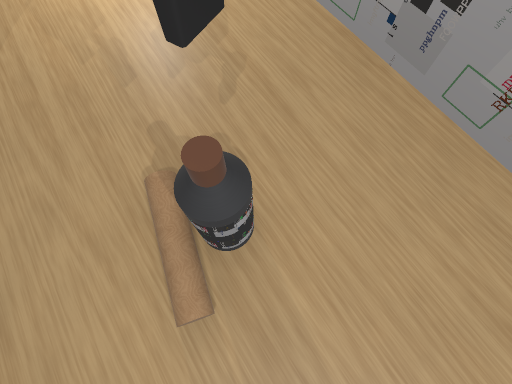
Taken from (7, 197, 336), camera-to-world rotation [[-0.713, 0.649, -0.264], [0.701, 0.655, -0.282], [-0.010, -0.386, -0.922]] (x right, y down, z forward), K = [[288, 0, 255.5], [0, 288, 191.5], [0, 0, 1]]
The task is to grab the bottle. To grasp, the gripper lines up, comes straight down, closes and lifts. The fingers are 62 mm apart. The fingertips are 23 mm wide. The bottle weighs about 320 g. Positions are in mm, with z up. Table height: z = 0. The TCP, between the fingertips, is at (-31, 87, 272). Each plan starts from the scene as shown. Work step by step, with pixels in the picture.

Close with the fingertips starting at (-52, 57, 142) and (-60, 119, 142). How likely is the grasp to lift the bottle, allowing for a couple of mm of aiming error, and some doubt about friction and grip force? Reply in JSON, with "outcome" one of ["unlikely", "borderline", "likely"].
Open fingertips: (190, 124) and (249, 166)
Their height above the table: 142 mm
Way in: clear.
The fingers overlap it by 27 mm from their tips.
They meet a corner or a slope.
That's too steep for friction to hold.
Answer: {"outcome": "unlikely"}

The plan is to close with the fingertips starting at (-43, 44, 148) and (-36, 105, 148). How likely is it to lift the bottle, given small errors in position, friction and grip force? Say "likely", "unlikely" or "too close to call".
Open fingertips: (168, 117) and (212, 171)
Their height above the table: 148 mm
Way in: a finger hits the bottle at (194, 166).
Answer: unlikely
